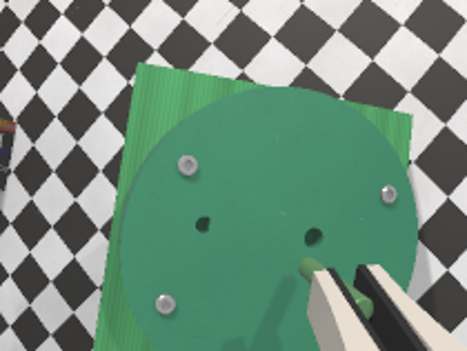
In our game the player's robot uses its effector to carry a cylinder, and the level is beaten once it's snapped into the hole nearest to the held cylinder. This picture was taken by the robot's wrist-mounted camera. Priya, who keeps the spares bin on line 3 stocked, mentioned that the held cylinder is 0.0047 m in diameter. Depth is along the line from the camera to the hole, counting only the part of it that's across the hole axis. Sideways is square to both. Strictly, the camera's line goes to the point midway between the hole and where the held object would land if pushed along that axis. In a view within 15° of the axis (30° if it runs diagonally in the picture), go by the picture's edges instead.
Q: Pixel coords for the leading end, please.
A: (307, 267)
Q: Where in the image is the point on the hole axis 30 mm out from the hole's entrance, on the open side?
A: (376, 259)
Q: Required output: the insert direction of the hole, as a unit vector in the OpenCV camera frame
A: [-0.09, 0.07, 0.99]
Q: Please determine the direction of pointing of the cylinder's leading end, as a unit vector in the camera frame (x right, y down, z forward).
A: [-0.03, 0.00, 1.00]
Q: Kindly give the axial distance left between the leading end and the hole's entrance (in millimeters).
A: 7
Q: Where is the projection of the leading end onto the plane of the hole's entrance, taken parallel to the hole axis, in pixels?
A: (297, 262)
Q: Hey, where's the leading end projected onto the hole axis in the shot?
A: (325, 241)
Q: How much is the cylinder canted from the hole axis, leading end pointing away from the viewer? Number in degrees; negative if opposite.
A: 1
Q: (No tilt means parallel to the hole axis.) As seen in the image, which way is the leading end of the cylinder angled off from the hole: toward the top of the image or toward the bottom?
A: top
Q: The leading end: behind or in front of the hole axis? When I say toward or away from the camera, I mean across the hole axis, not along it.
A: In front
